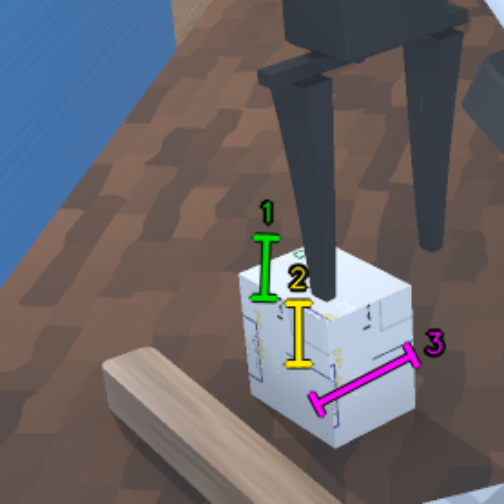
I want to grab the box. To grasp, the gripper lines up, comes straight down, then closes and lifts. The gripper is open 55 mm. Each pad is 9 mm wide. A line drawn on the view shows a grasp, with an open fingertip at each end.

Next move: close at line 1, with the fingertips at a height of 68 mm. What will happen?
The fingers miss it, and close on air.
